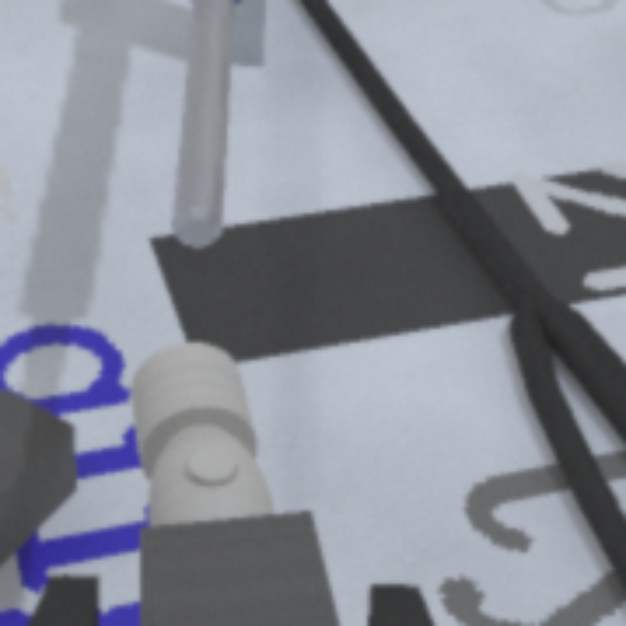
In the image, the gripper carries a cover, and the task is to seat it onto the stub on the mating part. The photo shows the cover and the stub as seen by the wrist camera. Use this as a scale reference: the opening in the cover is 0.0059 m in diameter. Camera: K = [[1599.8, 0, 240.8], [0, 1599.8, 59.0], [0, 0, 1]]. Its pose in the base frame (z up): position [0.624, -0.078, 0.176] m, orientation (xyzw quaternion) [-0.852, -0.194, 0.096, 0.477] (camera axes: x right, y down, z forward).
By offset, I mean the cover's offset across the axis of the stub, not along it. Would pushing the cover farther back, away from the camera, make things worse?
Yes
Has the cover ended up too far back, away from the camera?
Yes
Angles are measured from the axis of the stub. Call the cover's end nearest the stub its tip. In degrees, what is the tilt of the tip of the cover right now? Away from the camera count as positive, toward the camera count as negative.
+4°
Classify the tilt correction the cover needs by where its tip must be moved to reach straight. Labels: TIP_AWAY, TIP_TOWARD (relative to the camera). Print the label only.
TIP_TOWARD
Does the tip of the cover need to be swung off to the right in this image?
Yes.
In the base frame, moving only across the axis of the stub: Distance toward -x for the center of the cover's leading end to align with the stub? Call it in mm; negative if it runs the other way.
0.0
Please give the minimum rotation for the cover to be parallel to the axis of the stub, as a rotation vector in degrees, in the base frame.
[3, 2, -10]
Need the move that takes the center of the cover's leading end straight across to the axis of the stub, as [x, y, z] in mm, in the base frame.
[0.0, 0.0, 1.8]
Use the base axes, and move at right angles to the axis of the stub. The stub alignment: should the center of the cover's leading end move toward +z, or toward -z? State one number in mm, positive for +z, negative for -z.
1.8
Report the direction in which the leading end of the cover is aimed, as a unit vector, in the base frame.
[-0.56, 0.83, -0.07]
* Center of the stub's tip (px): x=196, y=231
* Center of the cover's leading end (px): x=185, y=385
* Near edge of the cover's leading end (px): x=188, y=340
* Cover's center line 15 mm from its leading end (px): x=207, y=495
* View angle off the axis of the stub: 38 degrees
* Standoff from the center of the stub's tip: 21.7 mm
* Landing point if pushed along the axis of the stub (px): x=196, y=245
